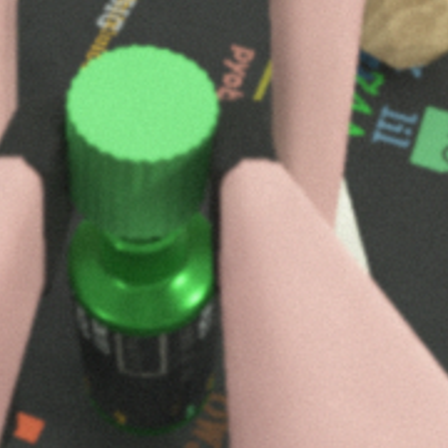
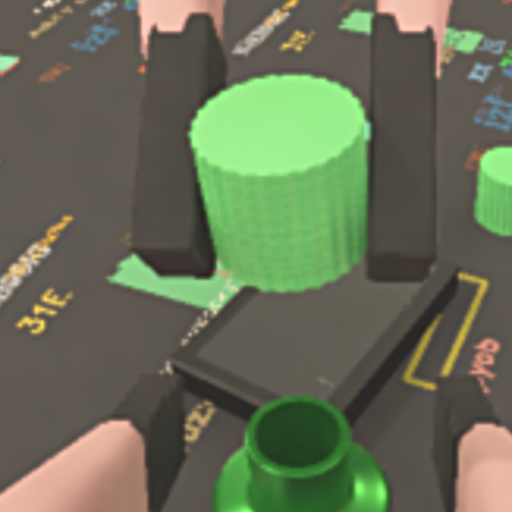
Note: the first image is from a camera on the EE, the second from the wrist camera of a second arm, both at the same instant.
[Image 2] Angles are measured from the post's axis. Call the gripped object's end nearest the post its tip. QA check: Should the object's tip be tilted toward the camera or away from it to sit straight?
The tip should be tilted 4° toward the camera.

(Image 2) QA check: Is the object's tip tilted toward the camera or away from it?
The tip is tilted 4° away from the camera.

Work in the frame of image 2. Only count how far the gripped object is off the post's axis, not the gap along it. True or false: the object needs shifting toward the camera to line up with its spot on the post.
True

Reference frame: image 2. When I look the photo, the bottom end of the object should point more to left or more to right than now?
left

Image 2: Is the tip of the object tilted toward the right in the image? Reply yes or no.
yes
